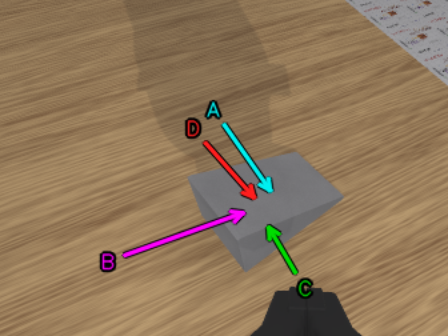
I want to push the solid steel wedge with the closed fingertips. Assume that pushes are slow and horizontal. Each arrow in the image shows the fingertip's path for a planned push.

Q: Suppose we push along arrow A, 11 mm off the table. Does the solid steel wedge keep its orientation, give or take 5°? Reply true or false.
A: false
